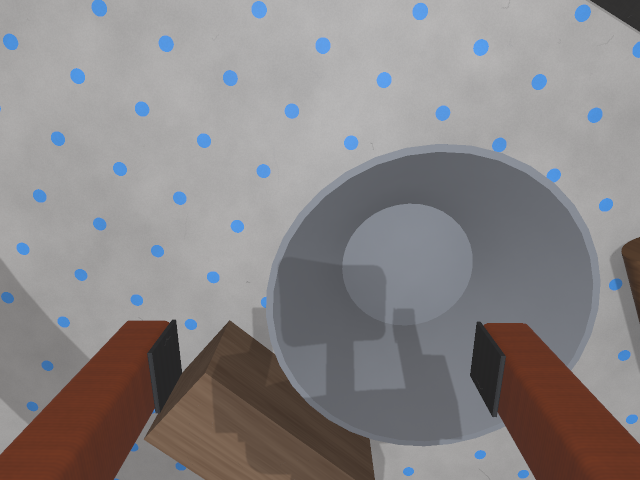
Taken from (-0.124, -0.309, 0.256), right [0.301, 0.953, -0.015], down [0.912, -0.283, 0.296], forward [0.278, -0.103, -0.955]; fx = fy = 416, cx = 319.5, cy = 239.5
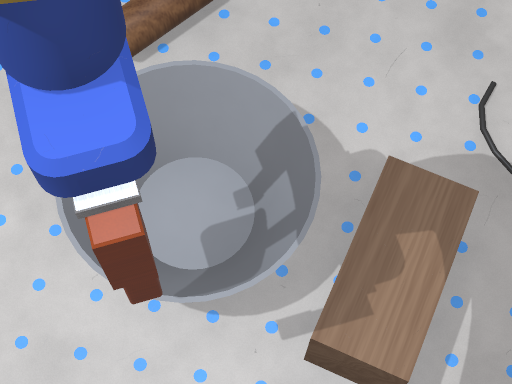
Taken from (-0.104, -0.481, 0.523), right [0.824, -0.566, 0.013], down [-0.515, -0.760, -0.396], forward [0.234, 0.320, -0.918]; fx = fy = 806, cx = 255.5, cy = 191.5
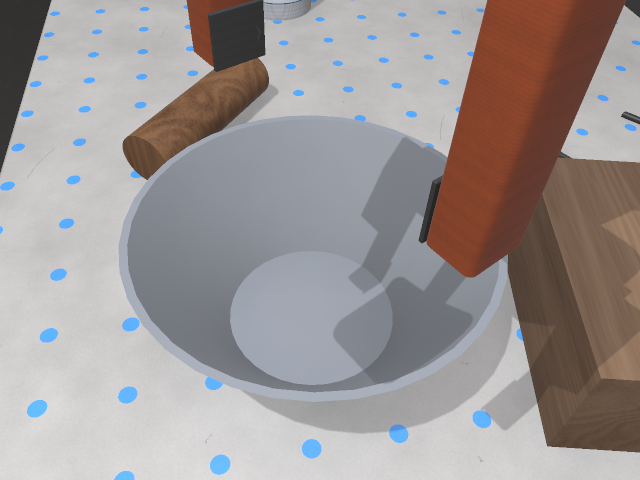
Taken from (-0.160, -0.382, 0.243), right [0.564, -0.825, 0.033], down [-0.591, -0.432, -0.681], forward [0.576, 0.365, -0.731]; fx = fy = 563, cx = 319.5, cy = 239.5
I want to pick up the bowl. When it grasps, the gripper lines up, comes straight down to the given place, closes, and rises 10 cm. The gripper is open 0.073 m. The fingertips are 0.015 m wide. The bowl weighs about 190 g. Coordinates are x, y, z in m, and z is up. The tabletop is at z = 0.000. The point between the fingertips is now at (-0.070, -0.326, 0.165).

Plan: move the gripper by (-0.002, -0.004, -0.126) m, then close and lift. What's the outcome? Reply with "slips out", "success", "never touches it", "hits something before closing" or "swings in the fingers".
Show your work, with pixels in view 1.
Open fingertips: (249, 218) and (385, 219)
Their height above the table: 0.040 m
Way in: clear.
The fingers overlap it by 0.028 m from their tips.
Width at the pads: 0.033 m
Once gripped, the pads press on it about 25° from head-on.
Weight: about 190 g
Center of mass: (415, 282), 0.073 m horizontally from the middle of where it's gripped
That's more twist than the pads can resist.
Answer: swings in the fingers

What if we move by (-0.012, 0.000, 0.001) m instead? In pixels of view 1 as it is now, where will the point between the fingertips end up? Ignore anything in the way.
(310, 308)

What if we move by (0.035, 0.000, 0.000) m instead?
(363, 455)

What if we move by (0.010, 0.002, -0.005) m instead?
(342, 367)

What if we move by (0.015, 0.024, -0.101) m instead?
(381, 247)

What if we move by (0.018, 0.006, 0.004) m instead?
(371, 409)

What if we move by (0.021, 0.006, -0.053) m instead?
(355, 314)

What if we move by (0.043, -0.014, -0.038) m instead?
(323, 399)

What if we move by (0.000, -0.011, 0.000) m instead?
(284, 358)
